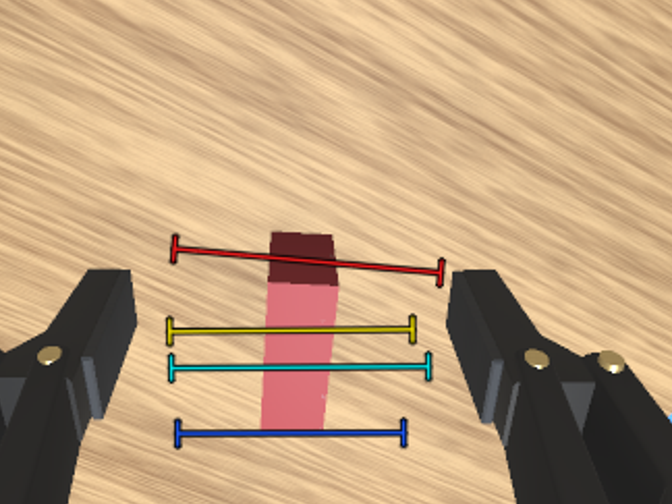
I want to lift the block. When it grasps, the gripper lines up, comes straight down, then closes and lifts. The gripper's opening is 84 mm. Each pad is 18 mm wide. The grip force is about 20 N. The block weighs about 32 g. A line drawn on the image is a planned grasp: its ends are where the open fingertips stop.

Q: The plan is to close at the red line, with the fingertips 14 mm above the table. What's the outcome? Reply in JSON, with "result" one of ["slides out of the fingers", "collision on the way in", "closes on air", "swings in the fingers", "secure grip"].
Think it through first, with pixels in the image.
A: Open fingertips: [174, 248] and [440, 272]
Way in: clear.
The fingers overlap it by 14 mm from their tips.
Width at the pads: 20 mm
Once gripped, the pads press on it head-on.
Weight: about 32 g
Center of mass: [296, 333], 27 mm horizontally from the middle of where it's gripped
The pads can hold that.
Answer: {"result": "secure grip"}
